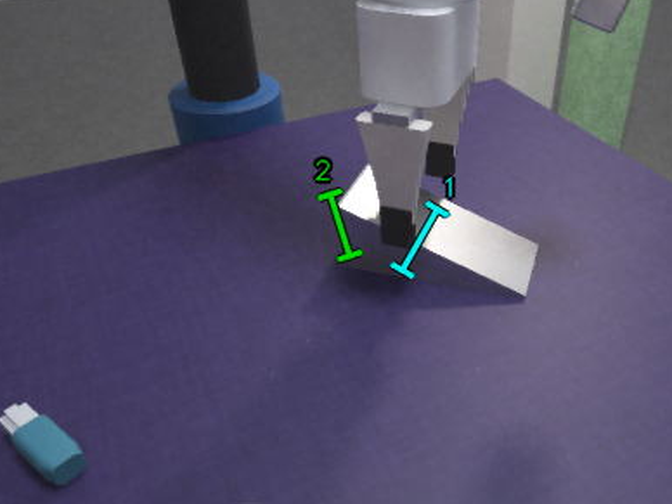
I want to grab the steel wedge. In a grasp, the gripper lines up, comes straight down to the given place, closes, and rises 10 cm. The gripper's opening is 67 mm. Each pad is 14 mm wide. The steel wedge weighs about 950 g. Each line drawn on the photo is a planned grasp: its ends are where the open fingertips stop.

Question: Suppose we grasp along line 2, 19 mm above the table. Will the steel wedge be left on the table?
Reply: Yes
